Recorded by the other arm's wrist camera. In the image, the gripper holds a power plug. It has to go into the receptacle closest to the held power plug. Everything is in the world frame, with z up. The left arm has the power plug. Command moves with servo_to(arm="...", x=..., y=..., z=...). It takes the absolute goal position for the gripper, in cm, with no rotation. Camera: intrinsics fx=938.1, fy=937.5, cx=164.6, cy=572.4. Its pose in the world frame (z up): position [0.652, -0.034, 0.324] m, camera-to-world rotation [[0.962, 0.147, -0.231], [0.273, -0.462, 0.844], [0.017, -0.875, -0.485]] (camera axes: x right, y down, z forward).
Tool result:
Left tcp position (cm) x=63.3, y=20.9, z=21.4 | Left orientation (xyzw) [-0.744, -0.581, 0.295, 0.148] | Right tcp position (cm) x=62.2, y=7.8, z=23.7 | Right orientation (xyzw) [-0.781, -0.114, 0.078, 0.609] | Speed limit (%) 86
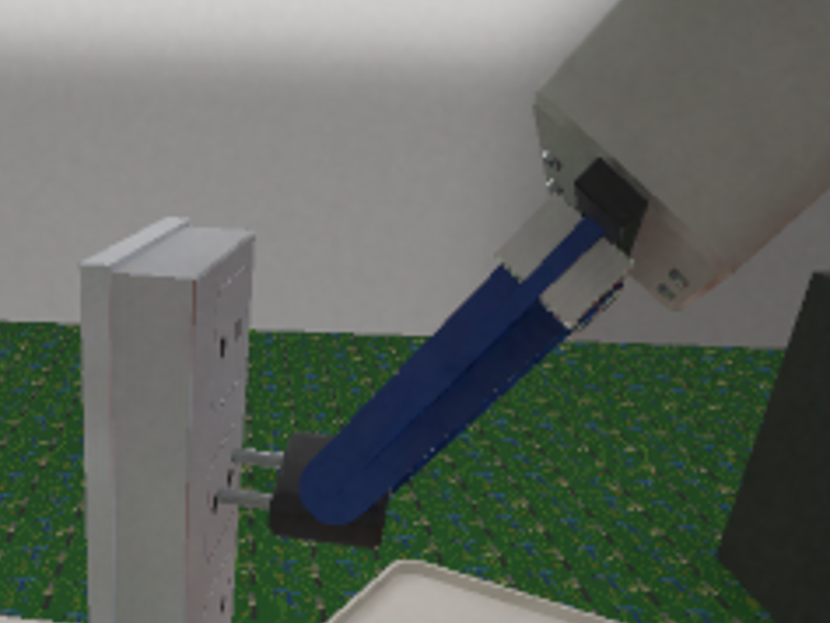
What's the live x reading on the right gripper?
62.2 cm
